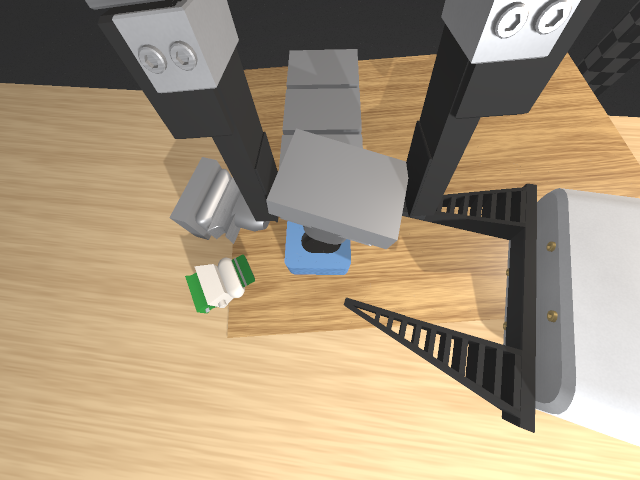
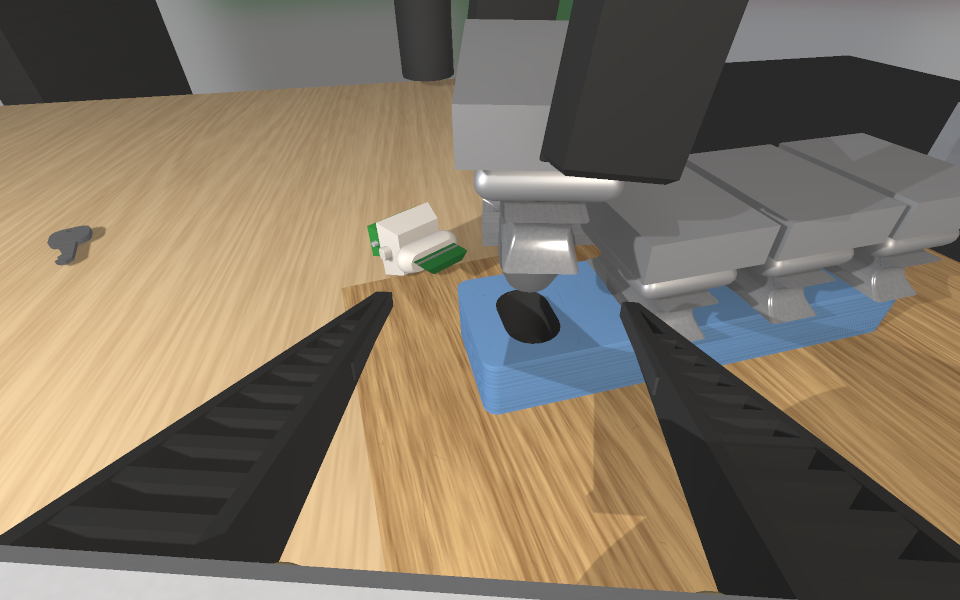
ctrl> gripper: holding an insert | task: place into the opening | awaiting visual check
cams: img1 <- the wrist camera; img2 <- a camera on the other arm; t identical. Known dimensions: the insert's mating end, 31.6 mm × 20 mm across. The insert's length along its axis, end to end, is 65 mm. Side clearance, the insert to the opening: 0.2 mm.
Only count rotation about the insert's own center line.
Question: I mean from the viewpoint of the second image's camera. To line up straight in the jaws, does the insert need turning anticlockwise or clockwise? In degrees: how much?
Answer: 16° anticlockwise
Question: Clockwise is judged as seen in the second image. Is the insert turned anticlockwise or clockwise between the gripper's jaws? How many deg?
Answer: 16° clockwise
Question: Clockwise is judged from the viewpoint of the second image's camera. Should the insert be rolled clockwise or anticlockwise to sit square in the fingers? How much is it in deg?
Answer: 16° anticlockwise
